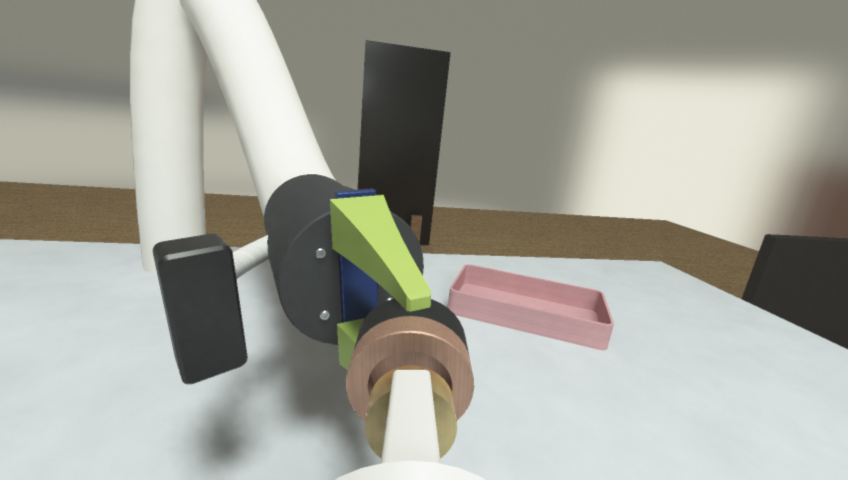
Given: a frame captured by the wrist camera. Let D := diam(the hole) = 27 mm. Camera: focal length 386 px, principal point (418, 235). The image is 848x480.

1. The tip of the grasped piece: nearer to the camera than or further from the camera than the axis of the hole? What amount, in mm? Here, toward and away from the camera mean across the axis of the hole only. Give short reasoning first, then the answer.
Leading end at (411, 401), hole at (410, 387)
Gap along the axis ≈ 12.0 mm
Pushed straight in, it lands at (412, 374)
Its miss has a component of 13.9 px nearer to the camera
Scale that way ≈ 2.65 px/mm
Offset = 13.9 / 2.65 = 5.2 mm
Final answer: 5.2 mm nearer

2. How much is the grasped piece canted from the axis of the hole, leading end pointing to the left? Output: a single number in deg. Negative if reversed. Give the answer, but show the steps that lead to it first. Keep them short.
Leading end at (411, 401)
20 mm back along its center line: (410, 454)
If it were straight, that would be at (409, 462)
The difference has a component of 1.2 px to the right
At about 4.28 px/mm, that's 1.2 / 4.28 = 0.3 mm
Its rear end leans asin(0.3 / 20) = 1° that way, so its leading end points to the left
Final answer: 1

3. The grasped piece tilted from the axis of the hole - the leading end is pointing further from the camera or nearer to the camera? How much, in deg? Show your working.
If it were straight, the grasped piece would be seen about 41° from end-on
It's seen about 35° from end-on
Its rear end leans 41 - 35 = 6° nearer to the camera, so its leading end points further from the camera
Final answer: 6° further
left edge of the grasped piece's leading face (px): (371, 400)
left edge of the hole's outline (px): (367, 386)
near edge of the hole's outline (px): (411, 351)
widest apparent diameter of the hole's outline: 85 px
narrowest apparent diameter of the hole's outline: 70 px
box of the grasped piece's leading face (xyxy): [372, 365, 450, 435]
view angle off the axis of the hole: 39°
